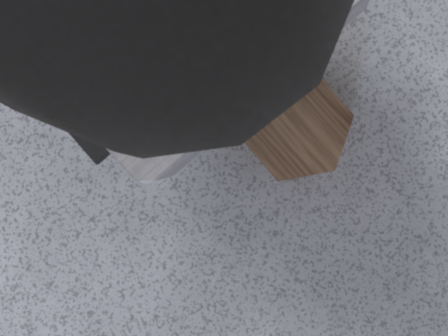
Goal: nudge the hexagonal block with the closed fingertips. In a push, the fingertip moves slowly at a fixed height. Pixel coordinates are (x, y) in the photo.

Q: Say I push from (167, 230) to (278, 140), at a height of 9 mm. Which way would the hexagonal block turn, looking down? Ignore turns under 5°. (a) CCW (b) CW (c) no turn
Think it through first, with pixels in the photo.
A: In the photo, it goes mostly right.
The center of mass is at (297, 127).
The push's line passes through the center of mass.
Pushing right, through the center of mass, slides it with almost no turn.
Answer: c
